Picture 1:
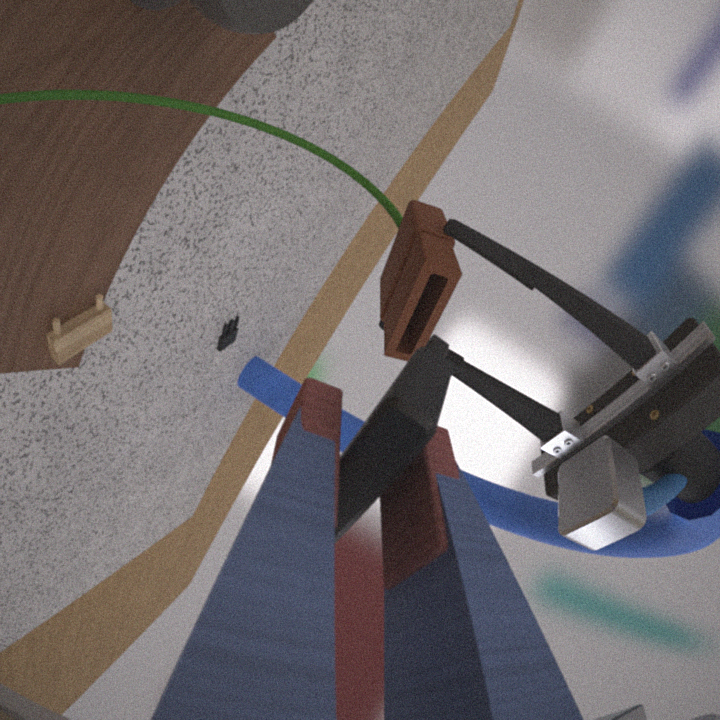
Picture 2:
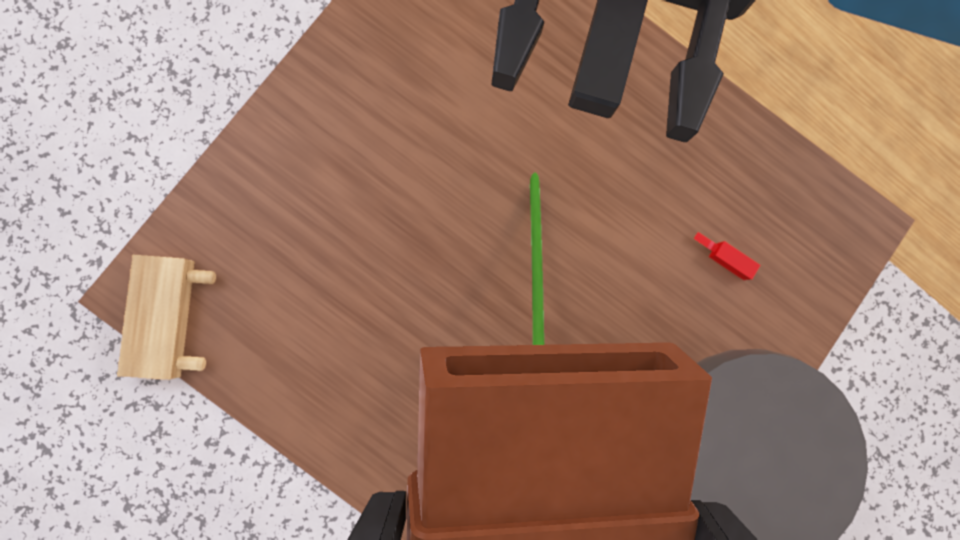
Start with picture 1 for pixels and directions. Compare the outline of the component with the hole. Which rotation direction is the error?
Clockwise
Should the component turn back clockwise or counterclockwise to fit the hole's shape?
counterclockwise
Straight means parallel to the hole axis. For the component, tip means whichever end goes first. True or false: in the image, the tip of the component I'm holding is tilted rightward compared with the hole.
True
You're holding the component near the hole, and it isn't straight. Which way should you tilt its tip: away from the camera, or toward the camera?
toward
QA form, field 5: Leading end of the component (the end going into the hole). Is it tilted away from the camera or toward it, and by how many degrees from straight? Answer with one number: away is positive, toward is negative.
26°
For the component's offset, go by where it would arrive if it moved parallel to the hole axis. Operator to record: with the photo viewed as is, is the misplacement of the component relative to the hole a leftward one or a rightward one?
Leftward
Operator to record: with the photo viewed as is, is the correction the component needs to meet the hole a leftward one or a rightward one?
Rightward
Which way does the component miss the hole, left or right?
left
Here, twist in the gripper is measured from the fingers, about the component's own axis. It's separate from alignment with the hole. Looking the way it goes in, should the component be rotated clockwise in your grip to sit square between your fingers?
No
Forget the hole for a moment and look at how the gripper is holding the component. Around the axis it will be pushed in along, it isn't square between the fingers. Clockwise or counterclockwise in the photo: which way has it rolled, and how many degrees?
clockwise, 3 degrees
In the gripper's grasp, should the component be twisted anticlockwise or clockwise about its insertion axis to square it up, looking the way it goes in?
Anticlockwise
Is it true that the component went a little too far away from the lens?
No
